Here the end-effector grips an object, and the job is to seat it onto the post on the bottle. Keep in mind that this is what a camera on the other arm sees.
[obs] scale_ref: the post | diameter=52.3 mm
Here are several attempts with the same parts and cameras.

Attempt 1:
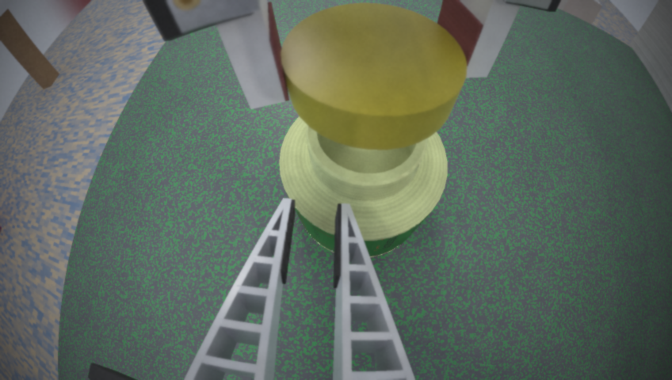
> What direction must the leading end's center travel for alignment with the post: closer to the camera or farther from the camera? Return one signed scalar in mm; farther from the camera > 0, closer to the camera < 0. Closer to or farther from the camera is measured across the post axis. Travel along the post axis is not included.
0

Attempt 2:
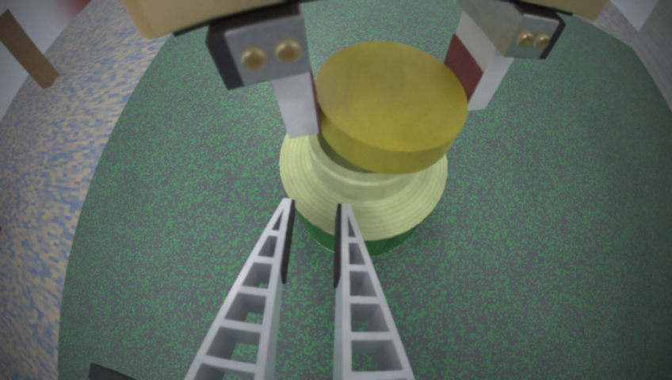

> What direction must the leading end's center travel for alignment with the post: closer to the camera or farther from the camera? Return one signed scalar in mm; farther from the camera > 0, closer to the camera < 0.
-3

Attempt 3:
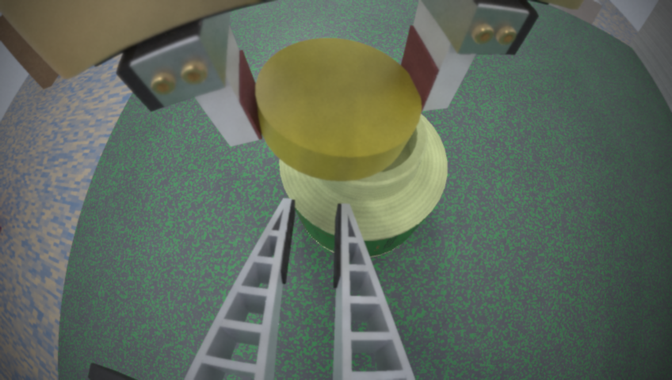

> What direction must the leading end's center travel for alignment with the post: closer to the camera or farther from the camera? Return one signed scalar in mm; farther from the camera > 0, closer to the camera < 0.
3

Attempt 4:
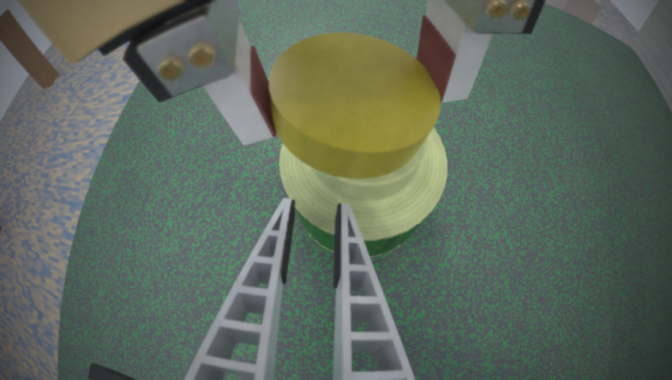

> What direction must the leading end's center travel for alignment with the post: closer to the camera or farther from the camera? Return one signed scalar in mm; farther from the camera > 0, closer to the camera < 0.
4

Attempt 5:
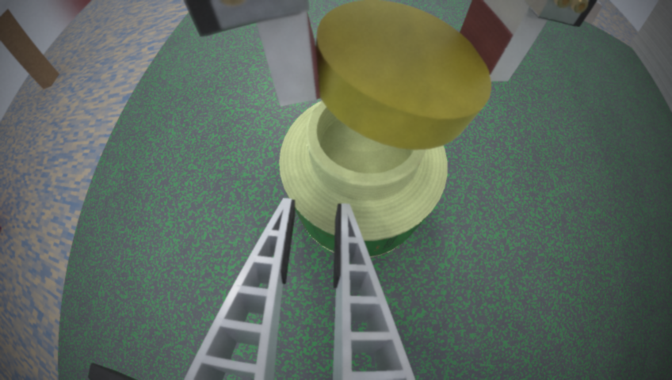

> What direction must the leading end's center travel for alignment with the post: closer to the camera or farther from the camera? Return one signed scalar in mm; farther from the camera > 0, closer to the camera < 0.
-2
